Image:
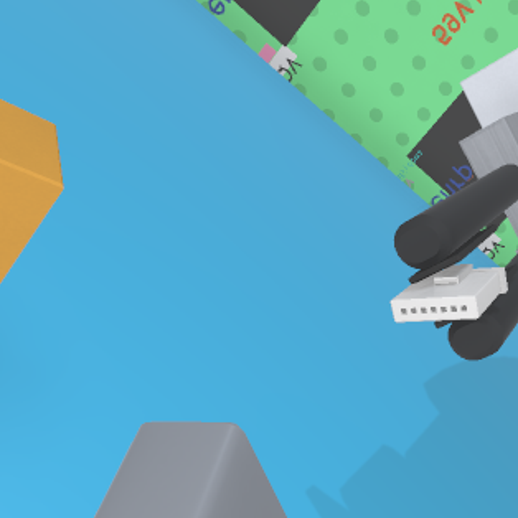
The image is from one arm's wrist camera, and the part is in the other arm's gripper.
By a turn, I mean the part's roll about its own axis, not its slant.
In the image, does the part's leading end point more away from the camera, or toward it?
Toward
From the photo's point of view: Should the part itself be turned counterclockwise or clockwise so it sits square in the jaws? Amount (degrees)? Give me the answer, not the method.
Counterclockwise, 21°
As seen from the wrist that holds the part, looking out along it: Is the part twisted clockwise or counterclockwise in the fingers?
Counterclockwise
